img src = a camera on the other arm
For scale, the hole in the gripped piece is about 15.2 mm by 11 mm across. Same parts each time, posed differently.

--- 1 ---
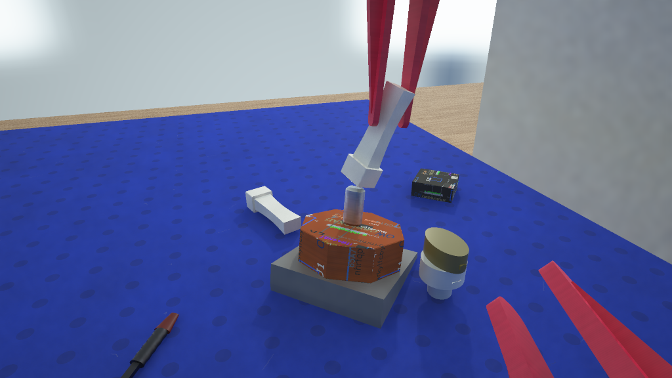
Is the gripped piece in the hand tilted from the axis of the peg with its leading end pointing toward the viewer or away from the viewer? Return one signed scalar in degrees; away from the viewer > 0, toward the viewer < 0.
7

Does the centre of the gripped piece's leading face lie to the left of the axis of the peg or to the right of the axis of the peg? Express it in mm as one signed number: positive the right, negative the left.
1

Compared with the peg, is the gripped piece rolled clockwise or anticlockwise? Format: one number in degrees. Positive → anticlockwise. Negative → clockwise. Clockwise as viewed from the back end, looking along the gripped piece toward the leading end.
-26

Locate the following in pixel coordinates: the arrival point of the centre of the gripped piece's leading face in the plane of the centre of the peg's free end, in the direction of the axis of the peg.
(356, 186)

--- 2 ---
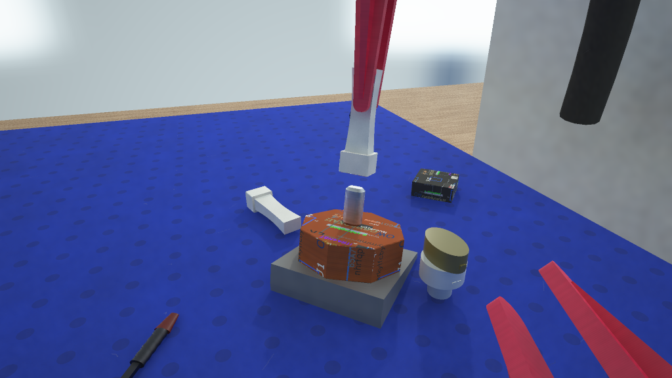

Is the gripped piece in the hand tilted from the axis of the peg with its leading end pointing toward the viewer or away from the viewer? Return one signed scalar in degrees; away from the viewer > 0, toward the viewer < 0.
0

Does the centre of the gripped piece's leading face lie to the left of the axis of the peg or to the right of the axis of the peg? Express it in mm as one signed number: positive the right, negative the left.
0

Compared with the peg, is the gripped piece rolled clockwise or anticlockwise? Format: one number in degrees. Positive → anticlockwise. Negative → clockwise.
0

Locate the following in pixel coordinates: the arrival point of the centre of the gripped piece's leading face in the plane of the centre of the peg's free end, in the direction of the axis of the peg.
(355, 187)

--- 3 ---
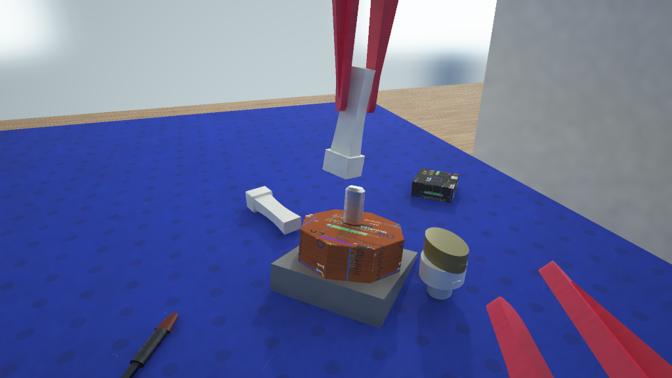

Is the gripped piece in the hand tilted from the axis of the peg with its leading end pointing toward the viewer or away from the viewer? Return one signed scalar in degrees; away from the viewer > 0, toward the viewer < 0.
4

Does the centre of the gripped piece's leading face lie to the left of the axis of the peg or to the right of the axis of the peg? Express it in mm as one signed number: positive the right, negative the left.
-10

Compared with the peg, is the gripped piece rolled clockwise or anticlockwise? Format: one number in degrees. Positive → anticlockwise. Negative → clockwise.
-15

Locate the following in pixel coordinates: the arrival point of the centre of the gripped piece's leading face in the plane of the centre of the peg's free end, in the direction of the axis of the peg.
(340, 188)
